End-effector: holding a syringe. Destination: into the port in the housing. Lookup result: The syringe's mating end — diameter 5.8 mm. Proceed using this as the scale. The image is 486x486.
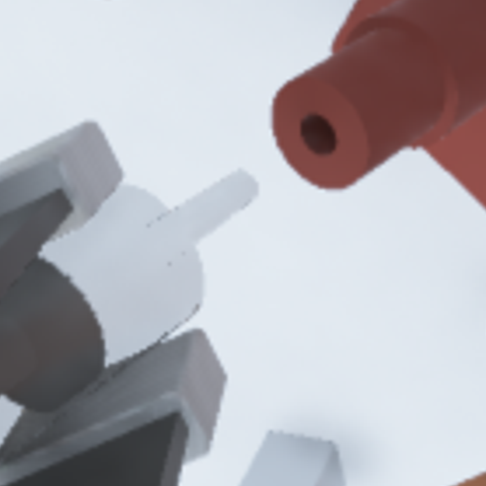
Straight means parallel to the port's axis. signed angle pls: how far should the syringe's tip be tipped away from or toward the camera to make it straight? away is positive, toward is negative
-2°
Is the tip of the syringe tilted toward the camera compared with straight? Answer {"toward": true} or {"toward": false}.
{"toward": false}
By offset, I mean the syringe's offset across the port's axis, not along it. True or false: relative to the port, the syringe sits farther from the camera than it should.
True
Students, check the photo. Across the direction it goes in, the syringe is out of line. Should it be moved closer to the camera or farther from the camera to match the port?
Closer
